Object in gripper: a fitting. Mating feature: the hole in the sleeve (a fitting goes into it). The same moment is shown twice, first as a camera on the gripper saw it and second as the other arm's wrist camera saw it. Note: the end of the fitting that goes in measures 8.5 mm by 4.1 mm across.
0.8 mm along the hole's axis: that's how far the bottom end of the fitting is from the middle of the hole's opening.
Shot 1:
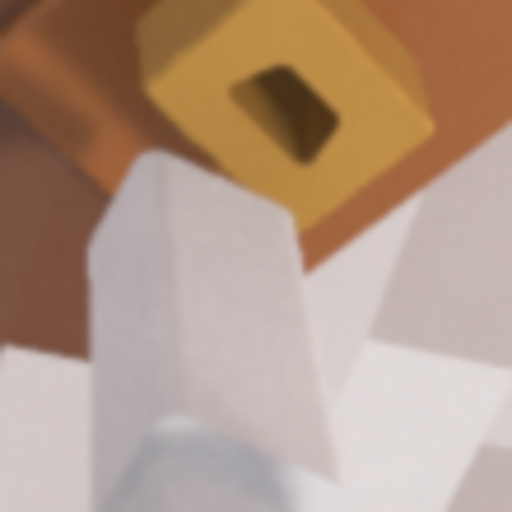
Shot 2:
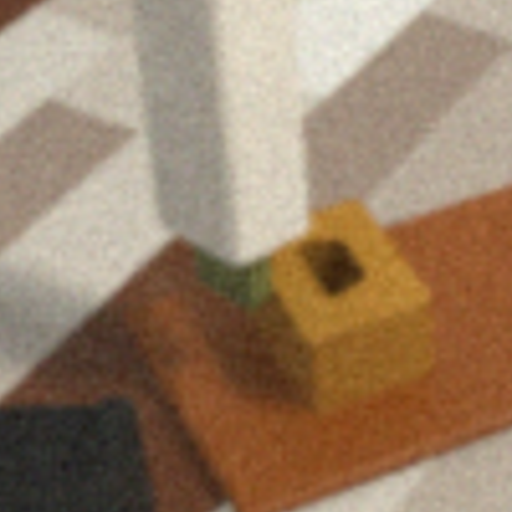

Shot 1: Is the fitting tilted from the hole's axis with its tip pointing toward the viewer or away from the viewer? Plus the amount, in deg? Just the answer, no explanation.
away, 8 degrees
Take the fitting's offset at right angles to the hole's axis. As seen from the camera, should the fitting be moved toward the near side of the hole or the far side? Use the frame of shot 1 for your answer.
near
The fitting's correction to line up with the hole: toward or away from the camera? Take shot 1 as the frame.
Toward
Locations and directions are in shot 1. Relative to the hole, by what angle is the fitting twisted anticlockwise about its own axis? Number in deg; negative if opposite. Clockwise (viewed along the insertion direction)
20
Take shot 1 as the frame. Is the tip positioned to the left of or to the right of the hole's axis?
left
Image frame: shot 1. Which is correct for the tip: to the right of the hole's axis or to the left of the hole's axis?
left
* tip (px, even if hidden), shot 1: [186, 197]
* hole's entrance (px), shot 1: [289, 111]
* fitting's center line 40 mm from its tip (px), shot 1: [213, 457]
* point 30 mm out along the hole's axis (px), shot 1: [333, 342]
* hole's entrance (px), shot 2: [332, 264]
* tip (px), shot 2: [239, 288]
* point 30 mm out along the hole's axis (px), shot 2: [307, 15]
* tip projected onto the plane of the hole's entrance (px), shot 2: [240, 294]
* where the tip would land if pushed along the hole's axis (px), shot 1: [185, 191]
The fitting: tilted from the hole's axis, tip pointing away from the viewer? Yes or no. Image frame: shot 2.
no
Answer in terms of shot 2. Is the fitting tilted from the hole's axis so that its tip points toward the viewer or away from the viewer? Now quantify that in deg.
toward, 8 degrees
